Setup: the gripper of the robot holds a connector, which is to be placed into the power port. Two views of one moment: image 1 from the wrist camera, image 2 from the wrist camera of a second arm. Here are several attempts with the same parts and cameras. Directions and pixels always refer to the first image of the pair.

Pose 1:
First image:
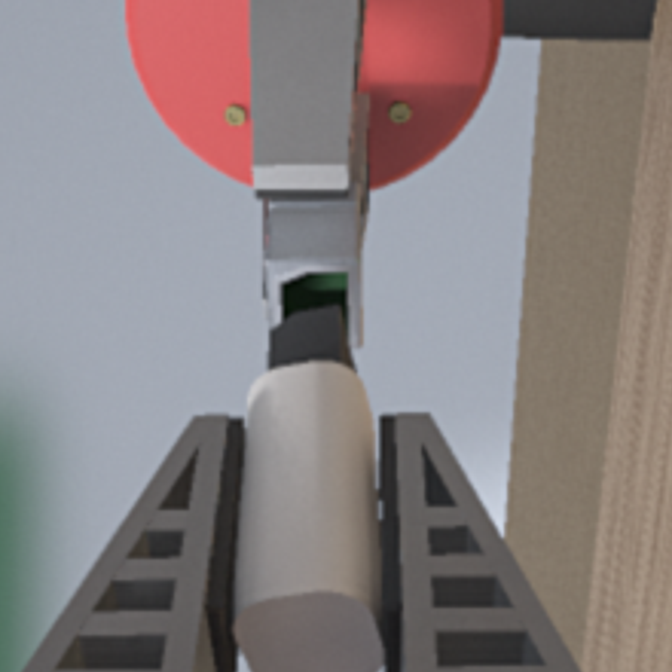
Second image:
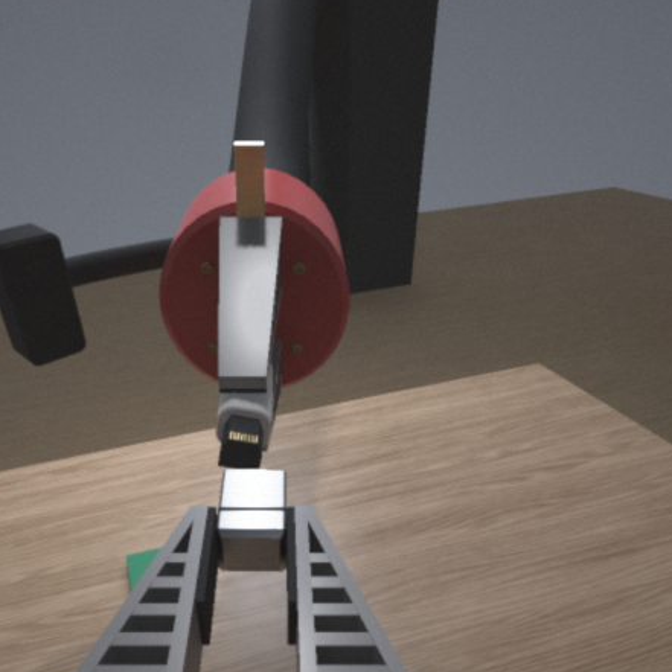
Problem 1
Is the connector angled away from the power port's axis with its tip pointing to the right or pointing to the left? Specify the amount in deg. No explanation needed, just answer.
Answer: left, 1 deg
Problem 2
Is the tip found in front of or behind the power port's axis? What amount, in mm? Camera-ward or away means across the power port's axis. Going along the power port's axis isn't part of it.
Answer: in front, 4.9 mm
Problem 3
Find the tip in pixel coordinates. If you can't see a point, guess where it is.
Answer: [313, 347]
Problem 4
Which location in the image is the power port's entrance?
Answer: [314, 307]
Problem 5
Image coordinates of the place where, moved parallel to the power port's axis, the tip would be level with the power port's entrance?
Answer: [315, 279]
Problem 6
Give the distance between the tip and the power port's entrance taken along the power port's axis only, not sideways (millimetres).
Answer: 16.2 mm

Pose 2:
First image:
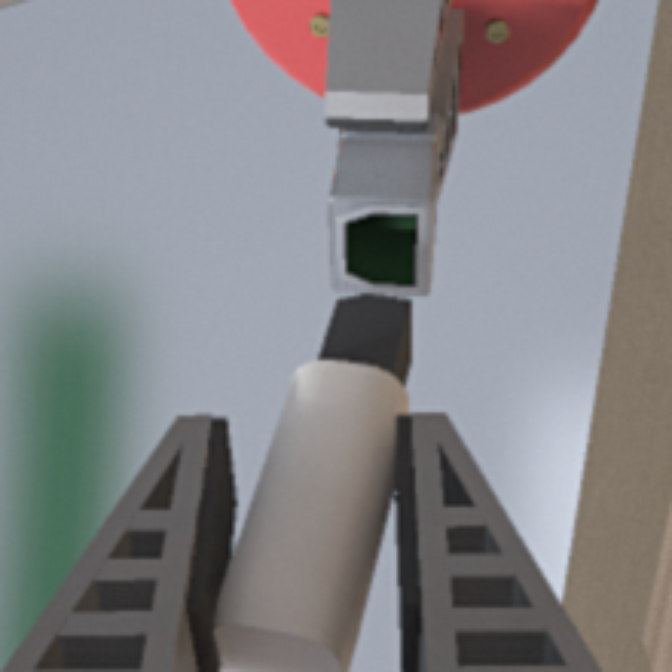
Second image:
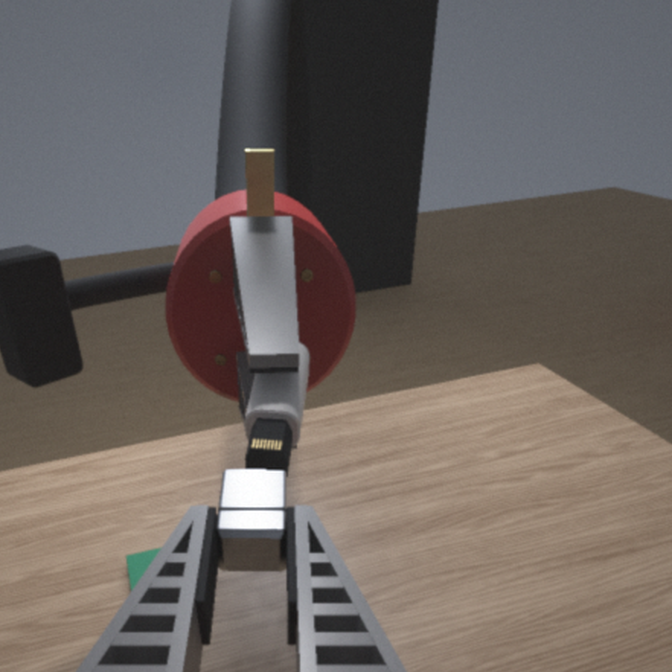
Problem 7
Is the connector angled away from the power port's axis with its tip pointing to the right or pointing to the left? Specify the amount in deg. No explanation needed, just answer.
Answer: right, 7 deg
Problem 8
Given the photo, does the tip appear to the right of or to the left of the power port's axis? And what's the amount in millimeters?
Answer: right, 0.6 mm
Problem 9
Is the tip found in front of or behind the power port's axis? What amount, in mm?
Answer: behind, 2.5 mm
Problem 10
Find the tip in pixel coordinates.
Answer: [375, 325]
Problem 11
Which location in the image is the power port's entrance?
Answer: [380, 250]
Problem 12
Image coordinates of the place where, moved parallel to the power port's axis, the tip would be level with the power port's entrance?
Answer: [383, 264]
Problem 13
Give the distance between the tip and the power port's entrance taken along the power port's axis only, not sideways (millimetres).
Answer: 13.0 mm

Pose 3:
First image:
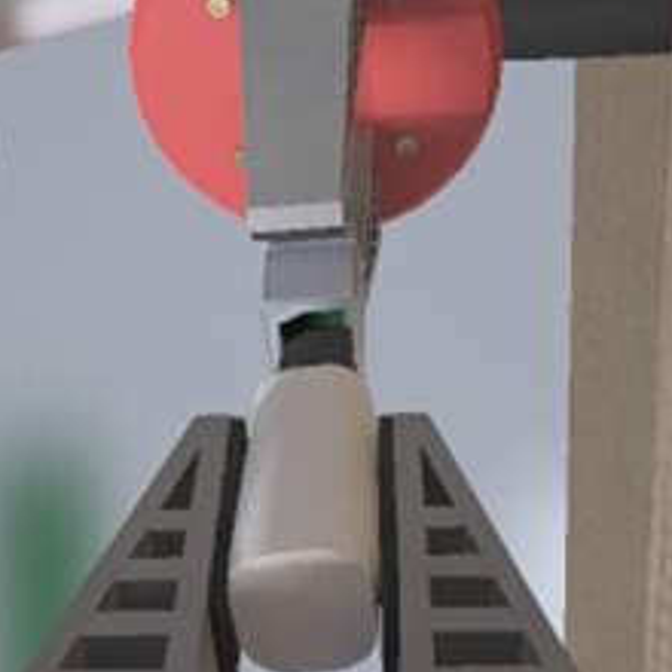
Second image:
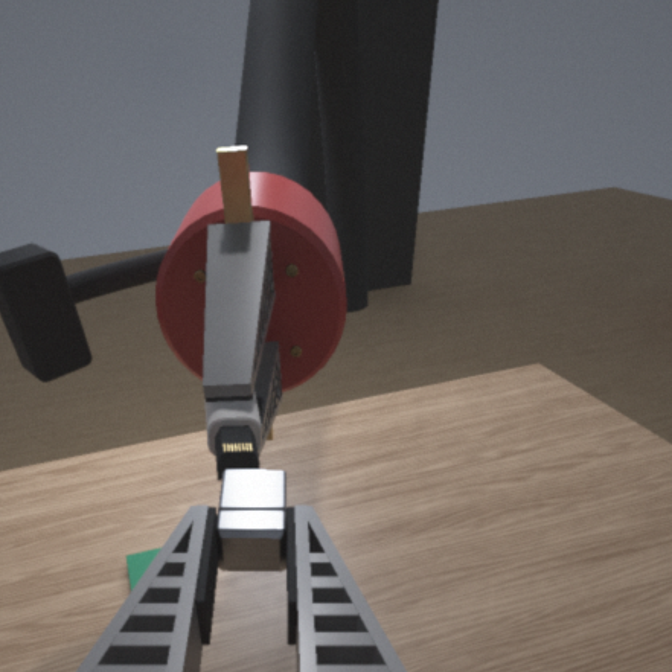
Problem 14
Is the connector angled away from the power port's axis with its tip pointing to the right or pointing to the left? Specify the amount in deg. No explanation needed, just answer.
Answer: right, 1 deg
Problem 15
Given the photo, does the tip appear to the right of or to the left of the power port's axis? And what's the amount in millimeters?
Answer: right, 1.1 mm
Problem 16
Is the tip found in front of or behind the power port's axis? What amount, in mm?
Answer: in front, 5.6 mm
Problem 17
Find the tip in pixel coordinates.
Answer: [321, 369]
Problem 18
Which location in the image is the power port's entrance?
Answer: [314, 345]
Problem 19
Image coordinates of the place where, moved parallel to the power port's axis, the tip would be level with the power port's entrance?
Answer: [322, 314]
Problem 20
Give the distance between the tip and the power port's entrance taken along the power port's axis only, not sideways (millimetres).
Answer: 13.4 mm

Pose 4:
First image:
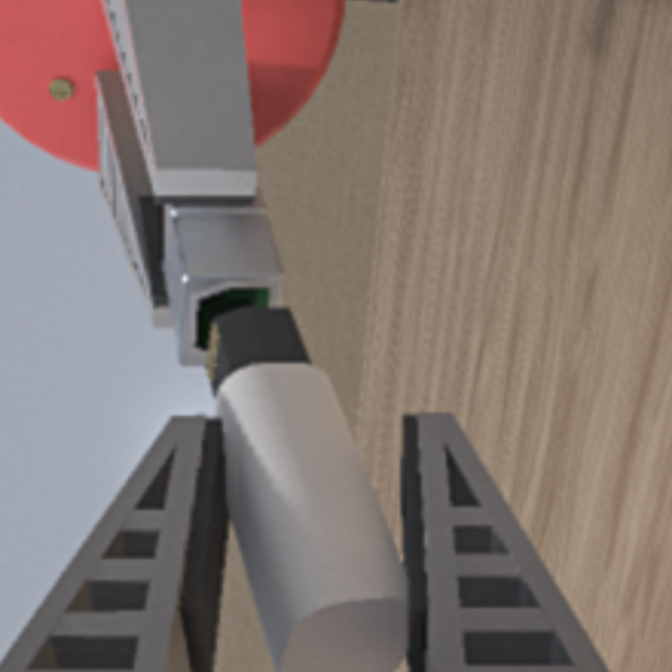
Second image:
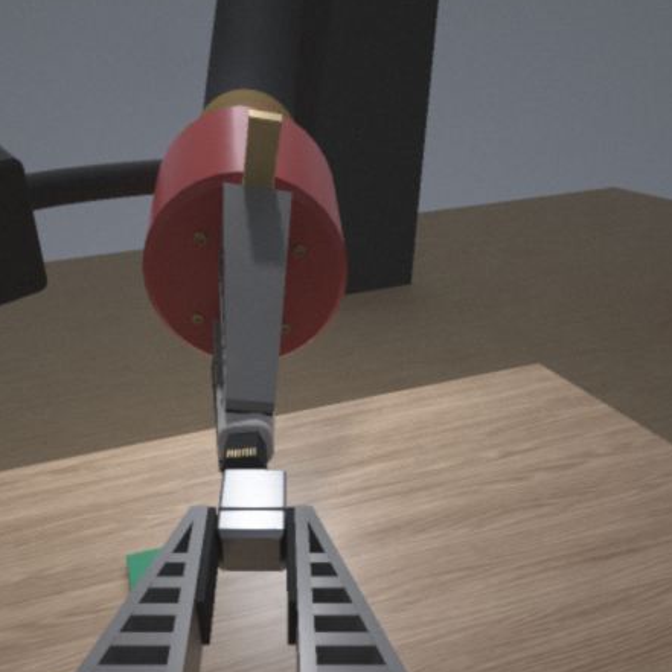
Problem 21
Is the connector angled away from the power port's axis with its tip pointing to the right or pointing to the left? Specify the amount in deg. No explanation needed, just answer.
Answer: left, 4 deg
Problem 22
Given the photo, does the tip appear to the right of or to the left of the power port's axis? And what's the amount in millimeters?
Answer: right, 1.3 mm
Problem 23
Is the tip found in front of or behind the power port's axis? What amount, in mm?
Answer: in front, 3.5 mm
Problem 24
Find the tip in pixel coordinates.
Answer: [245, 342]
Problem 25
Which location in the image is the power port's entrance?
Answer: [231, 323]
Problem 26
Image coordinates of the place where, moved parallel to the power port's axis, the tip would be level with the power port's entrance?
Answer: [236, 301]
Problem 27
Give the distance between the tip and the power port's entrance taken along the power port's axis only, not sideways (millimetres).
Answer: 8.7 mm
